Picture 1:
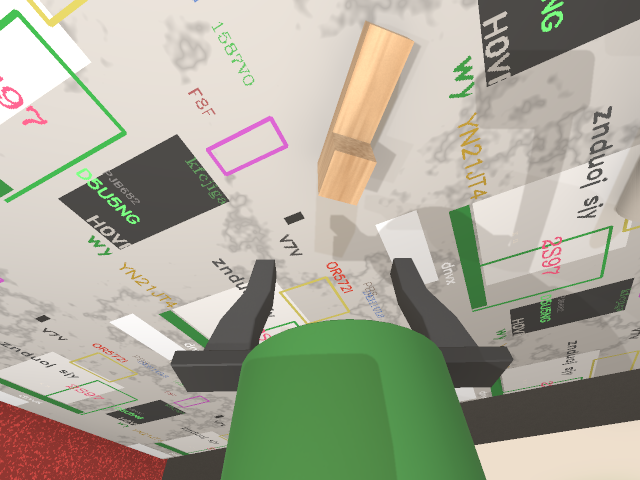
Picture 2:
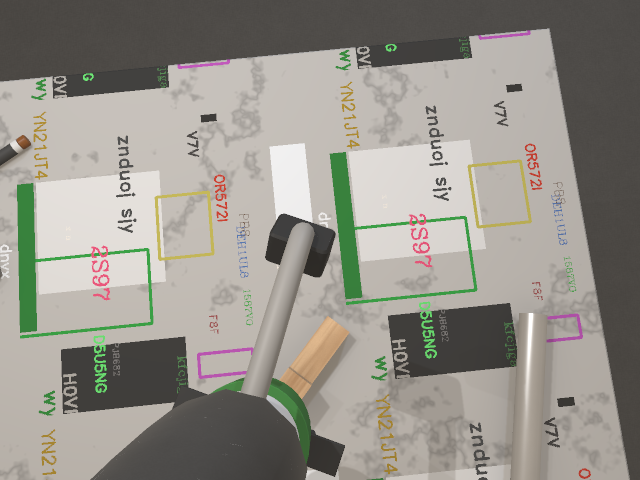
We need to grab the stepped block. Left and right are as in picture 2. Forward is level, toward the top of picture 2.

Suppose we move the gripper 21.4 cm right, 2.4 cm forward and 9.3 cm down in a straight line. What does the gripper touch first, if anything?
The steel rod
